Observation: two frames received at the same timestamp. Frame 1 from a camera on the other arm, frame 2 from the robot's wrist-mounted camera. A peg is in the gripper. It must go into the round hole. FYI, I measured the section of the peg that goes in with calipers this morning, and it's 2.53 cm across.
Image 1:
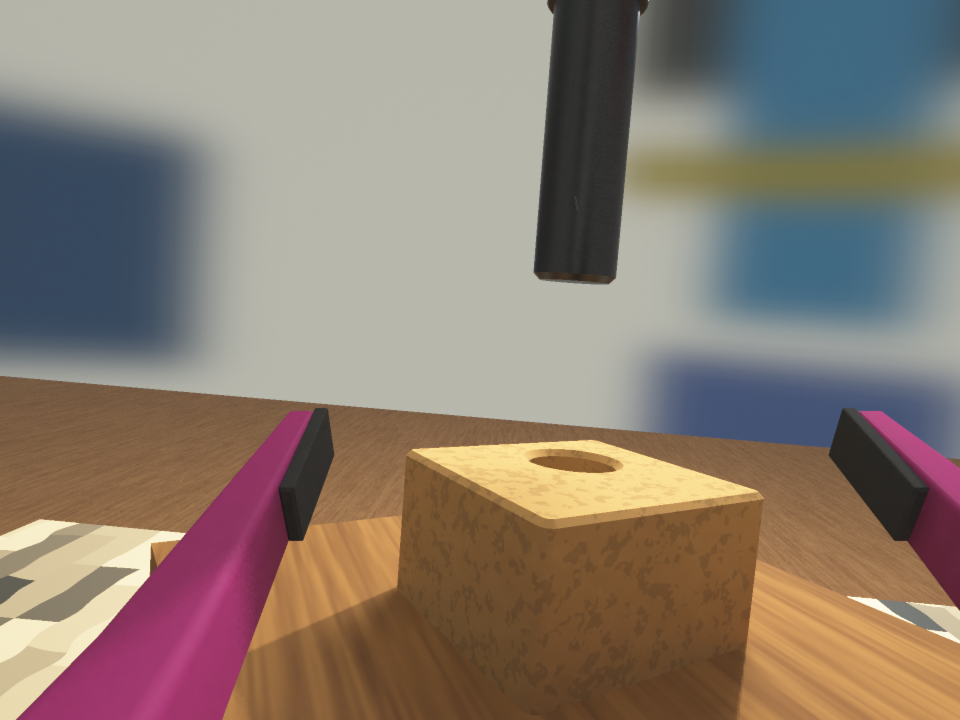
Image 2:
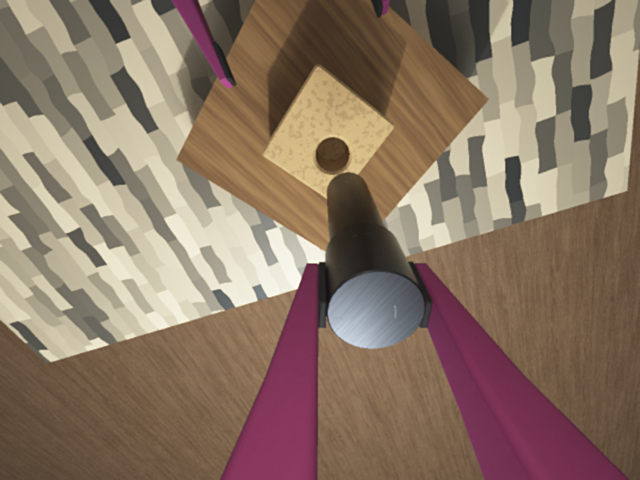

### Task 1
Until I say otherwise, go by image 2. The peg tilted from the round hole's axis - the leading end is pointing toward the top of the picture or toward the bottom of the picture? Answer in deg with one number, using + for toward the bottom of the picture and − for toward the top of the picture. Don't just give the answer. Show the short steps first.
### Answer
Leading end at (347, 191)
50 mm back along its center line: (354, 224)
If it were straight, that would be at (354, 226)
The difference has a component of 1.8 px toward the top of the picture
At about 1.91 px/mm, that's 1.8 / 1.91 = 0.9 mm
Its rear end leans asin(0.9 / 50) = 1° that way, so its leading end points toward the bottom of the picture
Final answer: +1

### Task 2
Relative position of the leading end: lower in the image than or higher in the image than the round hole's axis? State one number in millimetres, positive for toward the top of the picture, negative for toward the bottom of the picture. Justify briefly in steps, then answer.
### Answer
Leading end at (347, 191), round hole at (332, 155)
Gap along the axis ≈ 52.7 mm
Pushed straight in, it lands at (341, 168)
Its miss has a component of 13.1 px toward the bottom of the picture
Scale that way ≈ 1.33 px/mm
Offset = 13.1 / 1.33 = 9.8 mm
Final answer: -9.8

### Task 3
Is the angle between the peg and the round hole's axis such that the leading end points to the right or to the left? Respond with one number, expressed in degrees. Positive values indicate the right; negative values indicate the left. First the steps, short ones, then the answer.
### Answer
Leading end at (347, 191)
50 mm back along its center line: (354, 224)
If it were straight, that would be at (354, 226)
The difference has a component of 0.0 px to the right
At about 2.1 px/mm, that's 0.0 / 2.1 = 0.0 mm
Its rear end leans asin(0.0 / 50) = 0° that way
Final answer: 0

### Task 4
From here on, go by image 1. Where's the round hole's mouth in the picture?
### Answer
(572, 459)

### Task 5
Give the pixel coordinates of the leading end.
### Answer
(573, 281)

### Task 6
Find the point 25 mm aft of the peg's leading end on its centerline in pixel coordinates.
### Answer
(580, 199)

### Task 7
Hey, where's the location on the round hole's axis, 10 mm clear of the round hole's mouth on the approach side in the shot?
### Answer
(575, 426)

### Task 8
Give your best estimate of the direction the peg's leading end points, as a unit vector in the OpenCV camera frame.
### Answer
[-0.07, 0.99, 0.10]

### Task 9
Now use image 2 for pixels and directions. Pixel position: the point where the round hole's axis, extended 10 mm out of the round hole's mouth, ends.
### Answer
(333, 158)

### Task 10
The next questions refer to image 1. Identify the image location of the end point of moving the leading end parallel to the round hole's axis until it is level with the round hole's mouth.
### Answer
(558, 450)

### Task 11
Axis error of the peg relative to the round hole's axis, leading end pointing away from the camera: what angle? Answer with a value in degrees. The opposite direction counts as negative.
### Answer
+1

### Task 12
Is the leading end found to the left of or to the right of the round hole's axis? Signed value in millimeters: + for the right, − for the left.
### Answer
-4.4
